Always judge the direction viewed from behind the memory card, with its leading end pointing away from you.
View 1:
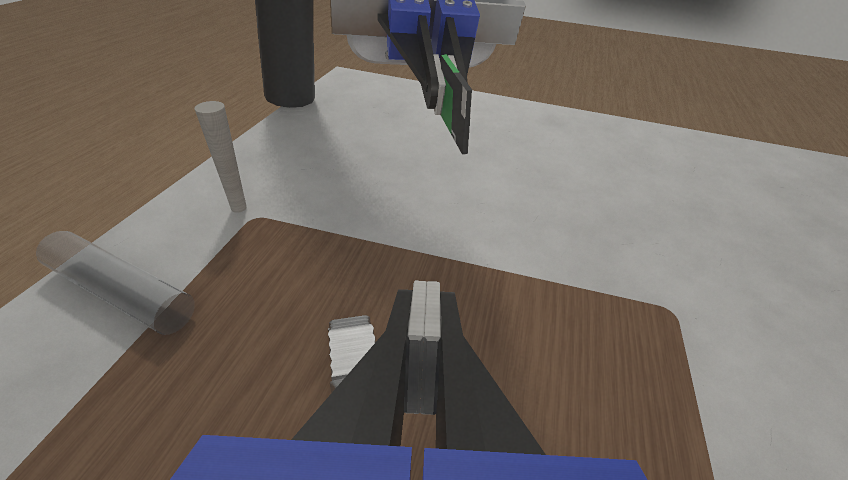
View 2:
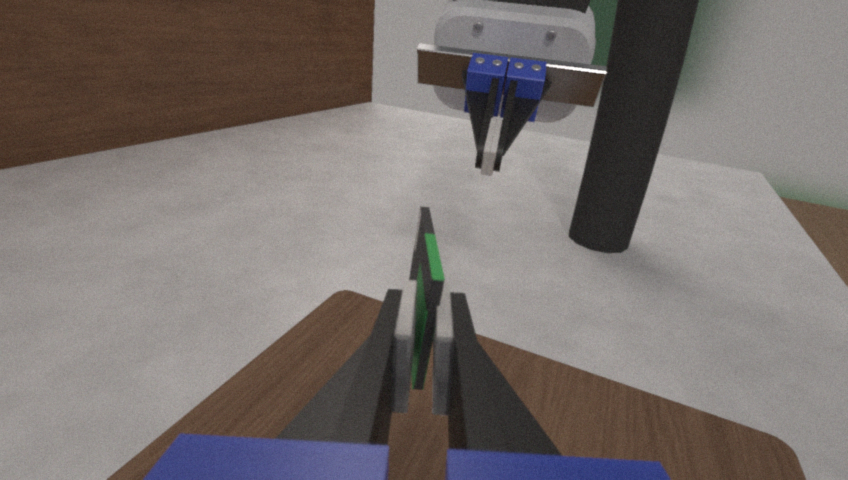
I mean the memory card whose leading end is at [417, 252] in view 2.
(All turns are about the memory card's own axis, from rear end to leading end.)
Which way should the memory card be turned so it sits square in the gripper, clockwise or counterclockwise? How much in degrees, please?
counterclockwise, 6°
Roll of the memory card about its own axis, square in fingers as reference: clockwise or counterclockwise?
clockwise
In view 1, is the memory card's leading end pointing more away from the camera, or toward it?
toward
